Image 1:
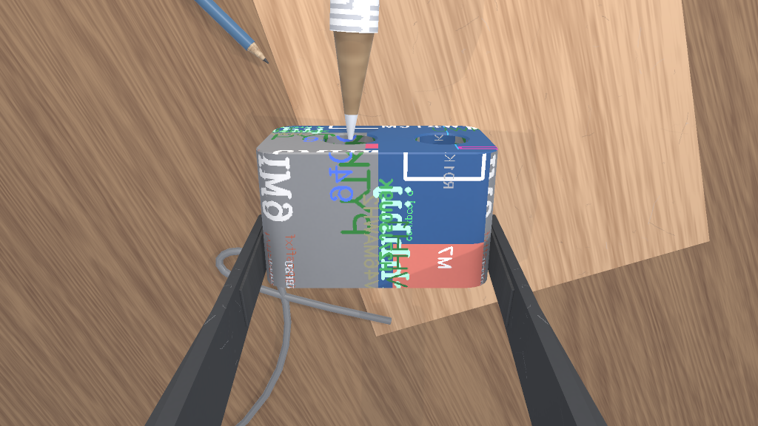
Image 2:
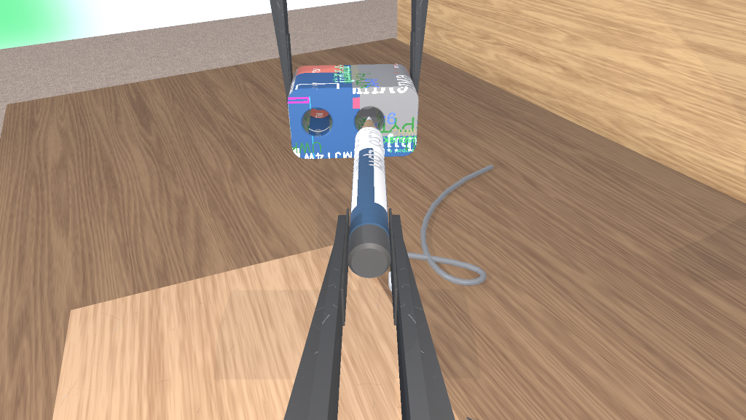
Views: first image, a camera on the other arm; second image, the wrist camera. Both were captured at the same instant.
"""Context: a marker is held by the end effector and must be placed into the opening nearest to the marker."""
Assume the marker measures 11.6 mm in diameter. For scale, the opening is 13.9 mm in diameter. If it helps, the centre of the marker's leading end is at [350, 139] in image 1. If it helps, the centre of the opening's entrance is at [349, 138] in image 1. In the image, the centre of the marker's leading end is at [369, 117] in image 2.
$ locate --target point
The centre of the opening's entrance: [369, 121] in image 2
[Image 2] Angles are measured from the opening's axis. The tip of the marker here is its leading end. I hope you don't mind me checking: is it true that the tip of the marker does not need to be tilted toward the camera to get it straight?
No
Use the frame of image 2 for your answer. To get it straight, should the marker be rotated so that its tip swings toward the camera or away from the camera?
Toward the camera
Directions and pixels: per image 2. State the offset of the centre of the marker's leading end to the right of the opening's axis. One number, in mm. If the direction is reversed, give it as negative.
-0.1
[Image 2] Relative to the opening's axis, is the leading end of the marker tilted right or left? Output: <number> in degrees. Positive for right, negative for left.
3
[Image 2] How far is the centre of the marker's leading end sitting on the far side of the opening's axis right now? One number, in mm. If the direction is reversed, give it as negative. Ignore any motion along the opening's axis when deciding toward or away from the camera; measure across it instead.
-1.9
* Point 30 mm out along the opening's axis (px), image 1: [347, 15]
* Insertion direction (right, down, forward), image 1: [0.00, 0.94, 0.35]
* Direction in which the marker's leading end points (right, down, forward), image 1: [-0.05, 0.92, 0.38]
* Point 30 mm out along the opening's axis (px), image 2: [373, 149]
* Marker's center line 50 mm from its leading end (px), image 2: [369, 164]
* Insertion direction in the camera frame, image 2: [-0.06, -0.53, 0.84]
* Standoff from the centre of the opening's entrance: 0.2 mm
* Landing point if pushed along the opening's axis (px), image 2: [369, 117]
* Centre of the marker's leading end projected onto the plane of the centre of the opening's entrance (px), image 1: [350, 139]
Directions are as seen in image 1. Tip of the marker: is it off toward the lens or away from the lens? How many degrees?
Away from the lens, 2°
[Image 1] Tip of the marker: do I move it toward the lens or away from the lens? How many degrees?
Toward the lens, 2°
